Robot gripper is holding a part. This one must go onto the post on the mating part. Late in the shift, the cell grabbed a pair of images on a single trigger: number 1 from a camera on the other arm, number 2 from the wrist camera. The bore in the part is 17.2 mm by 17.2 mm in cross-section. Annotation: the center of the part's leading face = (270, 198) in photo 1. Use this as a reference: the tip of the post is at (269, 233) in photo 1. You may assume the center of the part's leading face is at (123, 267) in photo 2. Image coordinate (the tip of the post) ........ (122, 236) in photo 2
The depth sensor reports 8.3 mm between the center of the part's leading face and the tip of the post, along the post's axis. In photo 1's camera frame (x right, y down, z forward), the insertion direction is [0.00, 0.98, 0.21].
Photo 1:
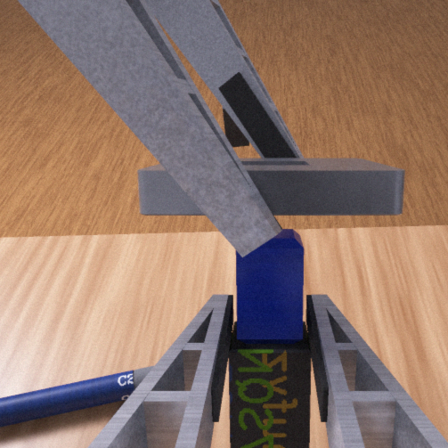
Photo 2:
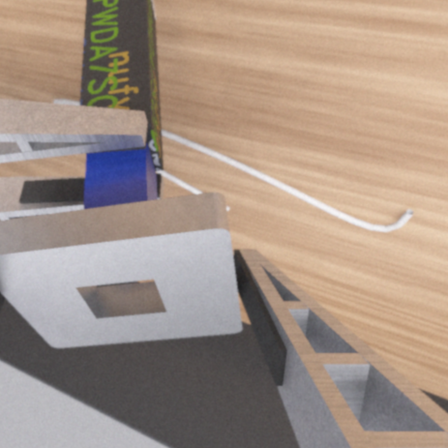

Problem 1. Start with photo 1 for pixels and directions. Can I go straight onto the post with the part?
Yes. It's lined up and straight, so push it straight on.

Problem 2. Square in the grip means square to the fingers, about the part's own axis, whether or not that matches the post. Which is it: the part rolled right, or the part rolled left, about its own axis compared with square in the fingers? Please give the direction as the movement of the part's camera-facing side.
Right
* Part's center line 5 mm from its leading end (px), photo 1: (270, 177)
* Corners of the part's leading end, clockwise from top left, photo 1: (136, 215), (182, 187), (358, 187), (405, 215)
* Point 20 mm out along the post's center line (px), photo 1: (269, 149)
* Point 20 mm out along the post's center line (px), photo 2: (122, 313)
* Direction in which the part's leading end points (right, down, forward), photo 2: [0.00, -0.82, 0.57]
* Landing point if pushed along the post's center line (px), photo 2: (123, 237)
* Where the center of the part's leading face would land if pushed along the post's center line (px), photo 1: (270, 233)
